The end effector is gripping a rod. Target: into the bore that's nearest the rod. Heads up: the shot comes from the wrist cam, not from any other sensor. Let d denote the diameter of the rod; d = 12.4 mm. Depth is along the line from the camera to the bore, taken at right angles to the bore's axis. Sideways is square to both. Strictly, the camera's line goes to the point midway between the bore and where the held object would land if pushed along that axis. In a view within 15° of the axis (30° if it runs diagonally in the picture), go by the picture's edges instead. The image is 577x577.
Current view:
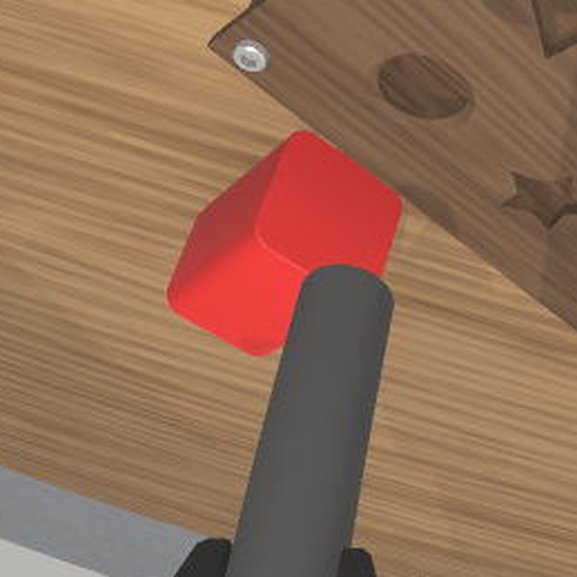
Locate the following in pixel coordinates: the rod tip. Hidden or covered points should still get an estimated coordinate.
(348,292)
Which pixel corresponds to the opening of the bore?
(420,93)
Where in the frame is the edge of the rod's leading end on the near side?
(356,266)
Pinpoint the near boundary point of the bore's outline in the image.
(431,64)
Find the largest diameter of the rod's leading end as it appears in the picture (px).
76
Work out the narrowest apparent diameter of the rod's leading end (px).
53
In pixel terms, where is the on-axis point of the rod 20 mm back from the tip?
(320,412)
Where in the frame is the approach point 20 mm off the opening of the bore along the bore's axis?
(385,196)
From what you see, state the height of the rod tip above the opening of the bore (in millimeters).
37.8
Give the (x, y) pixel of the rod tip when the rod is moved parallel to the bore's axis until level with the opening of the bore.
(418,82)
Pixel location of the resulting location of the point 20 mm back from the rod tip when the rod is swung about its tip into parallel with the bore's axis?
(305,430)
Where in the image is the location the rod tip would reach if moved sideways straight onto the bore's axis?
(351,302)
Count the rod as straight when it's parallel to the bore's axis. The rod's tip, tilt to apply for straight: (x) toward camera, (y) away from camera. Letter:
x
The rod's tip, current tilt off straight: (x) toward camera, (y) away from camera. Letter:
y
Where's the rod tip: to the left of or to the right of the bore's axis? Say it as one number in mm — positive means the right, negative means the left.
-0.8
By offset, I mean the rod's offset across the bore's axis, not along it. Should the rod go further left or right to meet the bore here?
right
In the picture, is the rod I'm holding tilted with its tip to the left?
Yes
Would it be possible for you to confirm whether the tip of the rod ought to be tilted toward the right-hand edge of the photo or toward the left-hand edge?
It ought to be tilted toward the right-hand edge.
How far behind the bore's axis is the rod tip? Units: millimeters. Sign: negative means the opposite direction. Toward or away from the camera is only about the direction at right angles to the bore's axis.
-2.4
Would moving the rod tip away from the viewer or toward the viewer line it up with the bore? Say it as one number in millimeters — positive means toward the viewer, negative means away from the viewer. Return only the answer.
-2.4
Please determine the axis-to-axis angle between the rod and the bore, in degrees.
15
